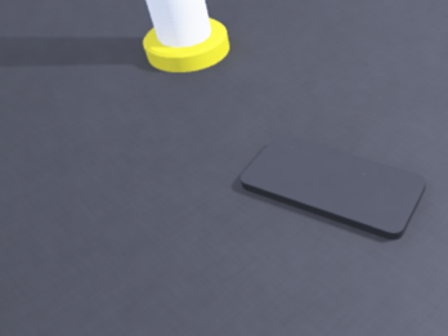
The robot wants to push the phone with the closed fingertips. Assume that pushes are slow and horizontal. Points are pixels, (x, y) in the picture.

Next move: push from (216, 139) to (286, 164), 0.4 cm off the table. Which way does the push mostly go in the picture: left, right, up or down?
right

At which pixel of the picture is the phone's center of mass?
(332, 182)

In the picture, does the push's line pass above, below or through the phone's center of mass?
Through it

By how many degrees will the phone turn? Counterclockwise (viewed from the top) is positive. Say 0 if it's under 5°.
0
